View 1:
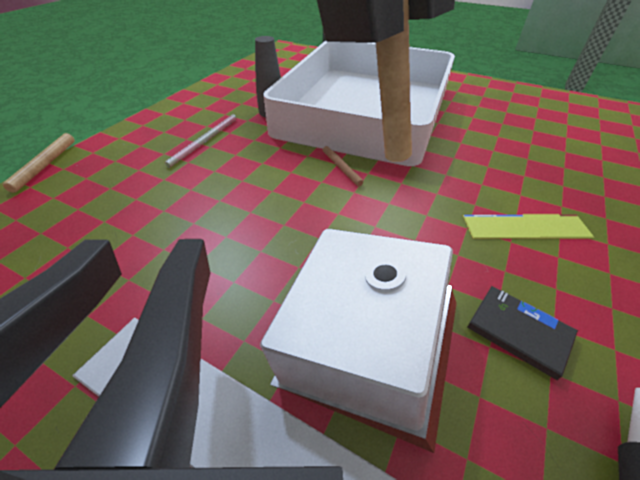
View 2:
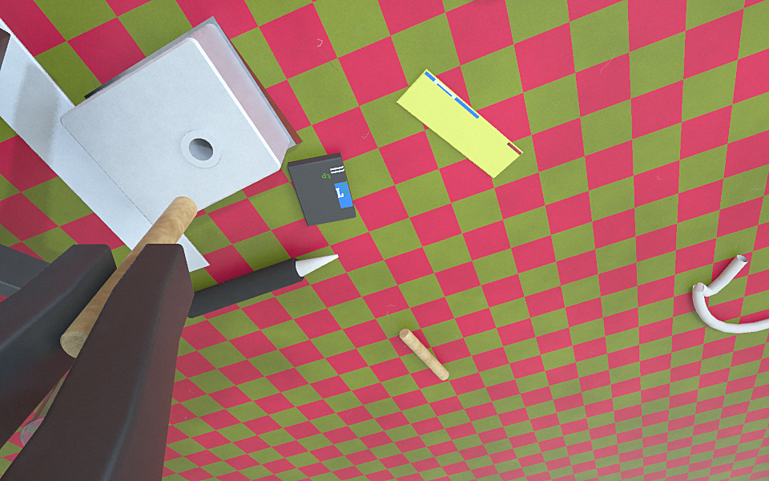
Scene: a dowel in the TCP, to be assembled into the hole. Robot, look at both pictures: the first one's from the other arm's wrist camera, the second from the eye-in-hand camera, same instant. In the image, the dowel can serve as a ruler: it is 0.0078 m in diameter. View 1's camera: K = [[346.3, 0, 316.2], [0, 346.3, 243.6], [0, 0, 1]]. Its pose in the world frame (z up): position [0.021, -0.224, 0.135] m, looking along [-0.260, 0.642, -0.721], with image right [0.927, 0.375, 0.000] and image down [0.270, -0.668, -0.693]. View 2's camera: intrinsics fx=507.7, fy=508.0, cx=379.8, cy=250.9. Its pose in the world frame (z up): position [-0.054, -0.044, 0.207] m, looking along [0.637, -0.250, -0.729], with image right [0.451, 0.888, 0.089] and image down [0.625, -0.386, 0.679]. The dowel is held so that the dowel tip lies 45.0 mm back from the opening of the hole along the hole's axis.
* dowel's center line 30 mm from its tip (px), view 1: (392, 45)
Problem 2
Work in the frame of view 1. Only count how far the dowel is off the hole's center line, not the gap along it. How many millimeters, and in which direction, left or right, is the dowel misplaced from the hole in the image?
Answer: 5.2 mm, right
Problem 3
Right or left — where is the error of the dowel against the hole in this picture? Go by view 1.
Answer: Right
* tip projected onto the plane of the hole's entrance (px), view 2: (221, 149)
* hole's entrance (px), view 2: (201, 149)
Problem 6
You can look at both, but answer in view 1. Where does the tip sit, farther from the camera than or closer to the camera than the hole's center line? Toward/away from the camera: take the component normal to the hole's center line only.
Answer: farther
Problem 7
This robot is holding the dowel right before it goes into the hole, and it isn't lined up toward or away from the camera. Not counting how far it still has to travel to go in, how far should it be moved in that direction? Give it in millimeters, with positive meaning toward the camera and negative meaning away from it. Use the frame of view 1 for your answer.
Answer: +6.0 mm
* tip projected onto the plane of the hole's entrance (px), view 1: (398, 261)
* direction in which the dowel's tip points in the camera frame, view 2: [0.03, -0.54, 0.84]
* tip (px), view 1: (398, 156)
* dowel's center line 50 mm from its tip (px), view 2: (106, 311)
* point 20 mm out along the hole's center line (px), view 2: (184, 172)
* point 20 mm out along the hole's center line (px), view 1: (383, 232)
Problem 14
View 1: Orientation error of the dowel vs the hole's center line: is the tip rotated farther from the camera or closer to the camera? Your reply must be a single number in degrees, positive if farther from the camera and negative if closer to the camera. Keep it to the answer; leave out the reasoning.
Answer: +1.1
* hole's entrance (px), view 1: (385, 273)
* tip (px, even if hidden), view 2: (185, 206)
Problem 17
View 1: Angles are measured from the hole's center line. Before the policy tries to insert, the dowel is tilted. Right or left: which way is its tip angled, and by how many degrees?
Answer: Right, 2.6 degrees
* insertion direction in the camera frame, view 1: [0.16, 0.73, 0.67]
